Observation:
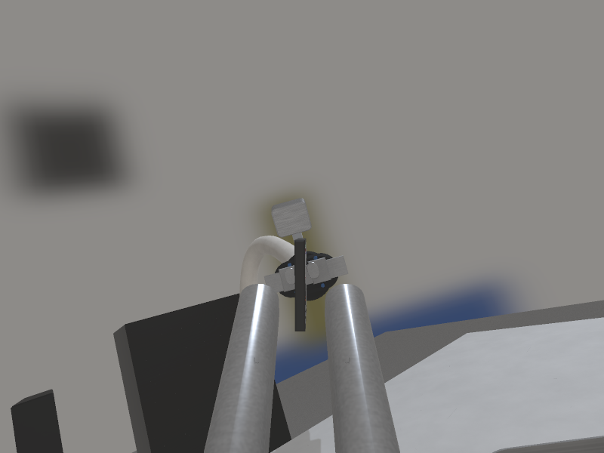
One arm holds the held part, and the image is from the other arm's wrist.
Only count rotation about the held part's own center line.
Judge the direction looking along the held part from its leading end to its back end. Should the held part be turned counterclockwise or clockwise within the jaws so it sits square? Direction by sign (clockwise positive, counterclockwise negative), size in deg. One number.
-15
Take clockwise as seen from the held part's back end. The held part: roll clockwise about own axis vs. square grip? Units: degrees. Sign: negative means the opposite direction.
-15
